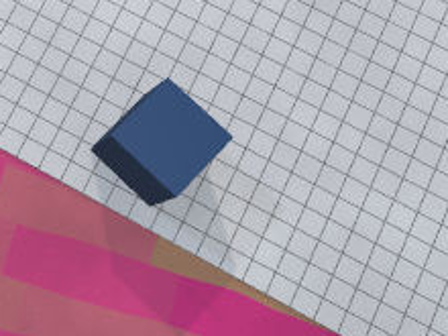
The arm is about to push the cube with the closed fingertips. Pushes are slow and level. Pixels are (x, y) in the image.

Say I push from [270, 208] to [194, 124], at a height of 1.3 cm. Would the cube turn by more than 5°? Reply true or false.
true
